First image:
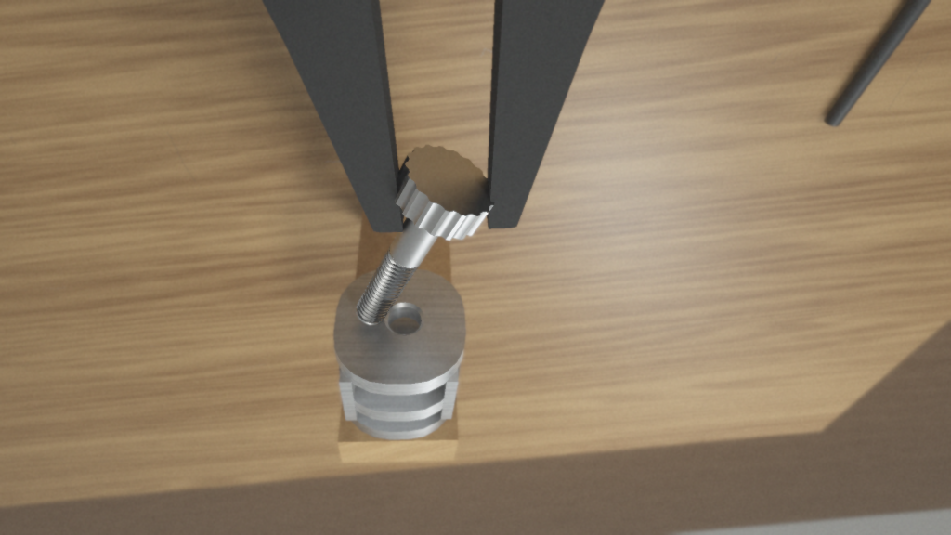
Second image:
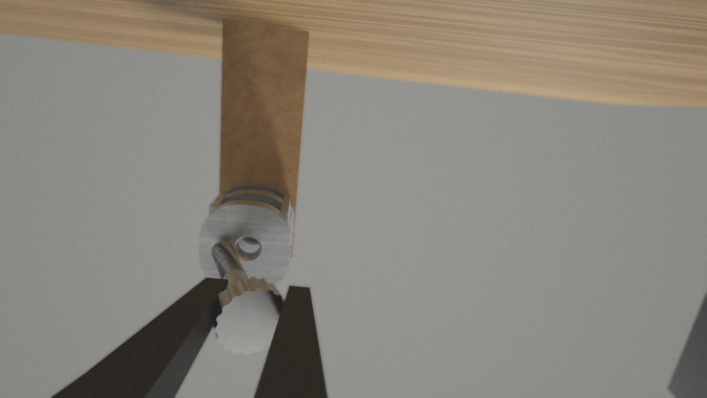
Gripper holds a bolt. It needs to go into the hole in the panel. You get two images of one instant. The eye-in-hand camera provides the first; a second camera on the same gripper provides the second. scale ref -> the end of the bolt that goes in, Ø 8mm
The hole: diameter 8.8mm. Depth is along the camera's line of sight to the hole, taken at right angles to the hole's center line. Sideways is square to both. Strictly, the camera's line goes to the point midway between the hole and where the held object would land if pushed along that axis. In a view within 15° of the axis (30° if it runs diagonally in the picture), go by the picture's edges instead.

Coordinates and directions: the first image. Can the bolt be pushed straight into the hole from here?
Not yet. Swing the bolt's rear end 21° to the left, pivoting on its tip. Move the bolt 8.8 mm to the right. Then slide it straight in.
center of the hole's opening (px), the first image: [404, 318]
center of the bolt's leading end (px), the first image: [369, 312]
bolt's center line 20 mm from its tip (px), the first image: [398, 265]
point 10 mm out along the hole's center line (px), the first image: [405, 295]
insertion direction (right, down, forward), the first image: [-0.12, 0.64, 0.76]
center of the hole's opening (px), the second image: [247, 248]
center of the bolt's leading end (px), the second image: [221, 250]
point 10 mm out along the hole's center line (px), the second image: [243, 259]
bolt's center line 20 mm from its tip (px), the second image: [232, 274]
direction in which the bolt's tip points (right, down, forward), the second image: [-0.46, -0.27, 0.84]
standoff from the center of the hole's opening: 2.9 mm
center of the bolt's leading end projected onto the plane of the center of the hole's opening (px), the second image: [223, 247]
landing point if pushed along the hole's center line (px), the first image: [370, 319]
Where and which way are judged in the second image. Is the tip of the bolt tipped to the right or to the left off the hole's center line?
left
